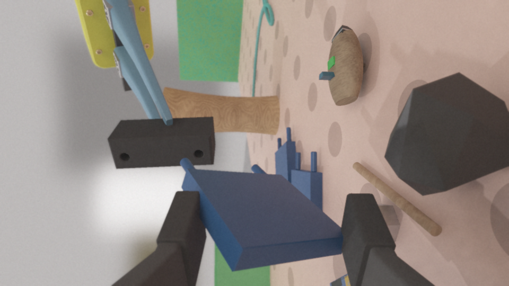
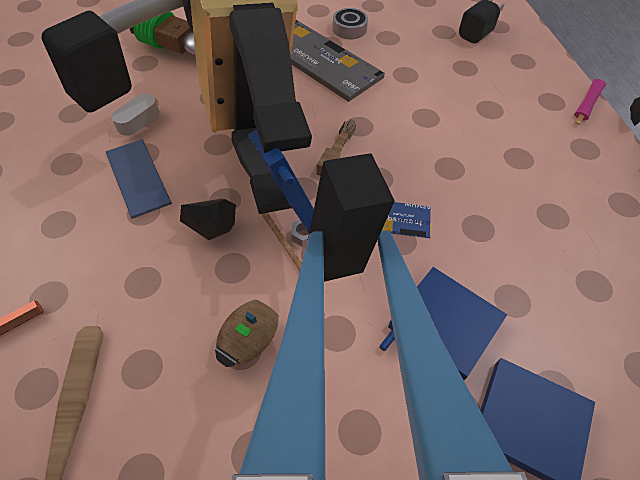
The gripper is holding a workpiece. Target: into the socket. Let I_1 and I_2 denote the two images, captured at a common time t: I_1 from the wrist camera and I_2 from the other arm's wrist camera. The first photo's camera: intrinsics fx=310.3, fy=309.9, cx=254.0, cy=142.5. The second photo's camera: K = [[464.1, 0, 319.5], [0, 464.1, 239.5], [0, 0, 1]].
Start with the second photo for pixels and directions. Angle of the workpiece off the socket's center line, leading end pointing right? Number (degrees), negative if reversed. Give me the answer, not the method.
9

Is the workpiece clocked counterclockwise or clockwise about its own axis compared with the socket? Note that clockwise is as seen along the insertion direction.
clockwise

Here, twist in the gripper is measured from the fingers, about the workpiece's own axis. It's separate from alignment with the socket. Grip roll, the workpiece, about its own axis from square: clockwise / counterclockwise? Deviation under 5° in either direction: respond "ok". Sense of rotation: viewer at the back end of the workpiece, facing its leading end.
clockwise

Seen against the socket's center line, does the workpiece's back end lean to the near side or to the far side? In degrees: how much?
far side, 25°

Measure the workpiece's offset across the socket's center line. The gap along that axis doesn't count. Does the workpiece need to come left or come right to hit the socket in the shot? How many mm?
Right, 15.7 mm

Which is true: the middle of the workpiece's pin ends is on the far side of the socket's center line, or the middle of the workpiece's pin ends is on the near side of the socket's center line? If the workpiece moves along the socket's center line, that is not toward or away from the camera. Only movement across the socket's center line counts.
far side

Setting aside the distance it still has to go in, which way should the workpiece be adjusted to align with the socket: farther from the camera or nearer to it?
Nearer
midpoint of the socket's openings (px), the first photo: [161, 155]
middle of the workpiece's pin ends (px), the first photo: [221, 164]
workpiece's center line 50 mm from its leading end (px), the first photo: [276, 226]
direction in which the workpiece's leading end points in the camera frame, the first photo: [-0.50, -0.42, 0.76]
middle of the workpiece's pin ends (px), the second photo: [308, 212]
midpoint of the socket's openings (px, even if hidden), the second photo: [338, 197]
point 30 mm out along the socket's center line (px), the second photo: [317, 147]
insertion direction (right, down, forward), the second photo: [0.31, 0.83, -0.47]
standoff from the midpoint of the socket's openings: 17.9 mm
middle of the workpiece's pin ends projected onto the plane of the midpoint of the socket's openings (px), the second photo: [318, 241]
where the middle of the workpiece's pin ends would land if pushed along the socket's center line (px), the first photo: [222, 146]

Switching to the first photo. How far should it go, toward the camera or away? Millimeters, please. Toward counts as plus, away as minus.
-13.9 mm

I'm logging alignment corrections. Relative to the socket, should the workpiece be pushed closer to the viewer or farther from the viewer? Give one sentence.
It should be pushed farther from the viewer.
